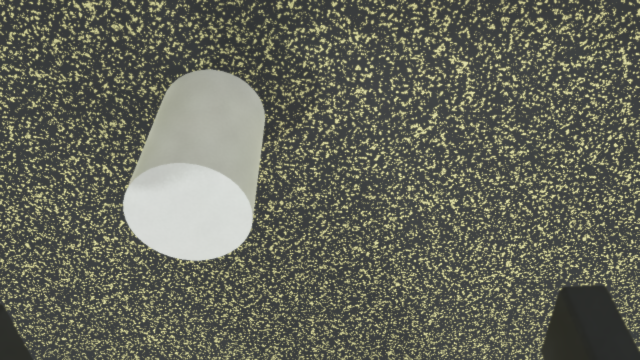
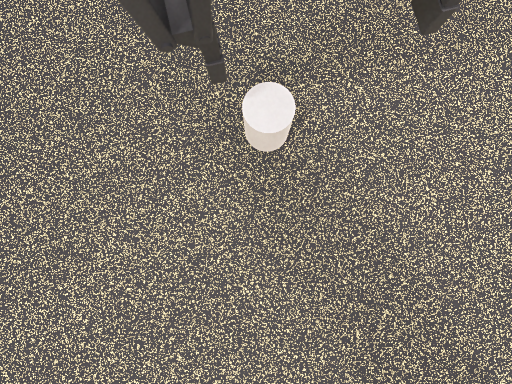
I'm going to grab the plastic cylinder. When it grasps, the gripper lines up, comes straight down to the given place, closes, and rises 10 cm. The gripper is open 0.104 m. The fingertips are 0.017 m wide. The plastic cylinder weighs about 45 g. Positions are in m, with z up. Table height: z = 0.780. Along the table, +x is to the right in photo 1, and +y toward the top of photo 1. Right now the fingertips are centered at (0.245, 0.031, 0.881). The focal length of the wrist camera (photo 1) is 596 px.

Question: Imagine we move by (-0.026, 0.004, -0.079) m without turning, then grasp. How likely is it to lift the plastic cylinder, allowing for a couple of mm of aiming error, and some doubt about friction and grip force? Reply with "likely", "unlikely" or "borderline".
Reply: borderline
